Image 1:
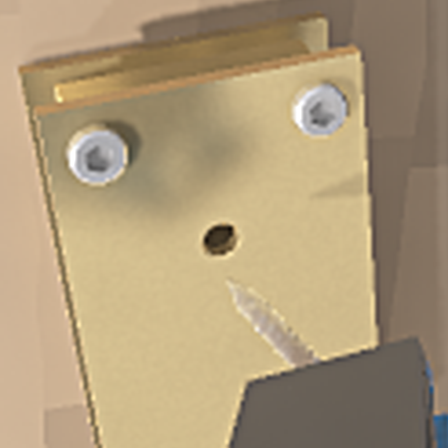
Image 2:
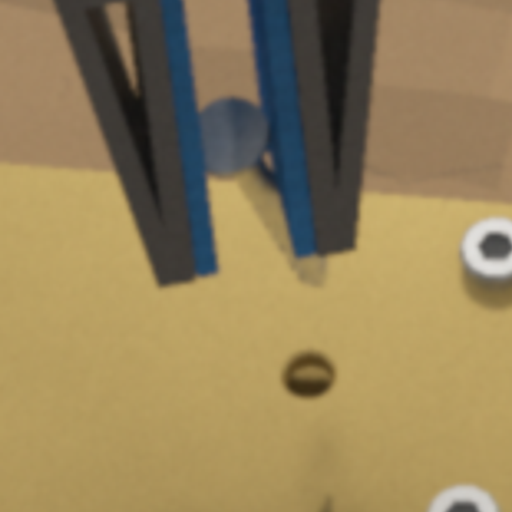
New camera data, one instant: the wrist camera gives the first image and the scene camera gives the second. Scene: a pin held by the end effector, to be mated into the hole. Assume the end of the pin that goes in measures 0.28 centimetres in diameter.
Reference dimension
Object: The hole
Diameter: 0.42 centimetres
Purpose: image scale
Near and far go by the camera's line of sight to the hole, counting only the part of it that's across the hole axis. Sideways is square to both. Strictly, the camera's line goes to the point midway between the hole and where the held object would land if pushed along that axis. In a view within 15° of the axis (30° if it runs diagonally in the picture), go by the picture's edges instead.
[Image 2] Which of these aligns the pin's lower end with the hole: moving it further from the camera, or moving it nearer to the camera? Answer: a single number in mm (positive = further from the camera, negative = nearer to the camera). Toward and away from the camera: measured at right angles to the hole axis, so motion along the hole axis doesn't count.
-2
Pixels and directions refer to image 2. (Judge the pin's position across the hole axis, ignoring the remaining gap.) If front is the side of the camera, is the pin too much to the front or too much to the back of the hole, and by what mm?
Too much to the back, 2 mm.
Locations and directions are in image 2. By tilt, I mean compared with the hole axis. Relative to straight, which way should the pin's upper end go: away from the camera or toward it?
Its upper end should go away from the camera.
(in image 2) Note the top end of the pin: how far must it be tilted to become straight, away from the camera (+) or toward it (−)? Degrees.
12°
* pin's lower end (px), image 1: [228, 280]
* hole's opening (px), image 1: [221, 241]
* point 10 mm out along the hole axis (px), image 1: [245, 283]
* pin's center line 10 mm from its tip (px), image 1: [276, 331]
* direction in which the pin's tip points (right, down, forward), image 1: [-0.56, -0.54, 0.63]
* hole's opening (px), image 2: [308, 374]
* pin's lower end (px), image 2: [322, 286]
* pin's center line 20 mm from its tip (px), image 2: [270, 202]
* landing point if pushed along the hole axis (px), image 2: [327, 354]
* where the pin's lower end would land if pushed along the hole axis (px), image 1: [203, 235]
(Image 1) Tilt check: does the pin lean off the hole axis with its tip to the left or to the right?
left
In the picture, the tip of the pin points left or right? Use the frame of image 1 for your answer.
left
